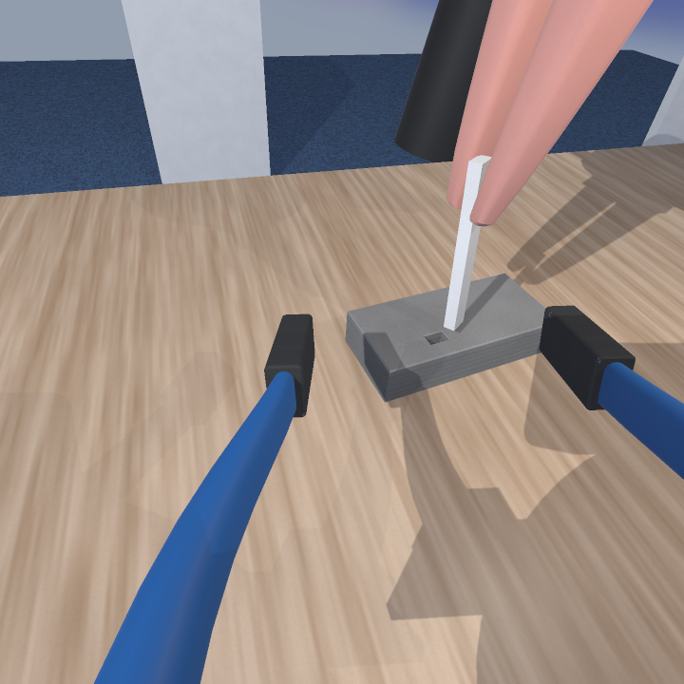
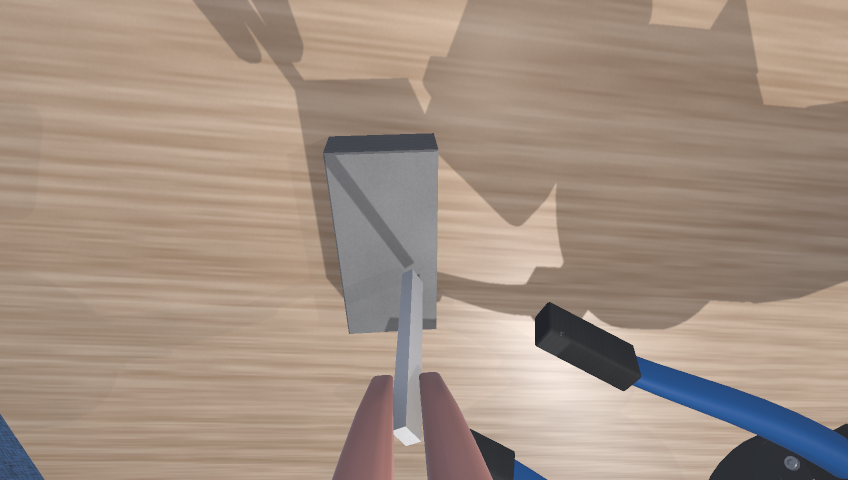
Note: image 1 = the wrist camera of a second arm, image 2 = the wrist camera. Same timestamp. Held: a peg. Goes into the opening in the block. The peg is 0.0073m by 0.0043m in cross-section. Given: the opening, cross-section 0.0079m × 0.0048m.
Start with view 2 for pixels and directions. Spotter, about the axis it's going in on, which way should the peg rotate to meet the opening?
Clockwise
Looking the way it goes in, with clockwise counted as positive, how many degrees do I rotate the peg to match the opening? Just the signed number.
+29
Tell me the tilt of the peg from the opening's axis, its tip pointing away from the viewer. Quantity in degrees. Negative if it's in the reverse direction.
-2
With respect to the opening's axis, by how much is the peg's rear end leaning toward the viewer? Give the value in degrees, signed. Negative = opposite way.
-2
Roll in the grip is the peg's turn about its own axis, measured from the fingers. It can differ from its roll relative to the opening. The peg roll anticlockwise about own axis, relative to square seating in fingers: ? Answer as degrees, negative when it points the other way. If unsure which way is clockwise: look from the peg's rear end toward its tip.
+29
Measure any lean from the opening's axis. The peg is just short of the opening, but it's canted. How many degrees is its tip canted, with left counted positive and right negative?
-5°
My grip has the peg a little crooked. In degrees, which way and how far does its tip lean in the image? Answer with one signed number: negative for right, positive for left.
-5°
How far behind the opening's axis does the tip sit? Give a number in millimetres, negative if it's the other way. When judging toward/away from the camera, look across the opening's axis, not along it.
-6
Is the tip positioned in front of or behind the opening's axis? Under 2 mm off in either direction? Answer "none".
in front
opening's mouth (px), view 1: [436, 337]
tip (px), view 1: [453, 323]
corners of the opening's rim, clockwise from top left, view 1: [424, 335], [442, 330], [449, 338], [431, 344]
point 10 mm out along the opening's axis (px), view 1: [441, 316]
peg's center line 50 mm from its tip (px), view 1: [475, 192]
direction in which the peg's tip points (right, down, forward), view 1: [0.02, 0.77, 0.63]
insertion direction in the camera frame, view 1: [-0.04, 0.73, 0.68]
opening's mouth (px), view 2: [412, 283]
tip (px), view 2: [412, 278]
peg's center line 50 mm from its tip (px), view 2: [407, 400]
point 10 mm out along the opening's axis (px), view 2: [413, 300]
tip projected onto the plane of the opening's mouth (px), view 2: [412, 270]
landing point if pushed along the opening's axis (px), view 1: [450, 333]
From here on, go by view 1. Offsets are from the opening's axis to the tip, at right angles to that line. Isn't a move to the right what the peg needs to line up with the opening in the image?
No
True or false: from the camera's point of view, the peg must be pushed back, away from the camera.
False
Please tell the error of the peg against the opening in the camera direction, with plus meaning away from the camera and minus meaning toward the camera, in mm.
+4 mm
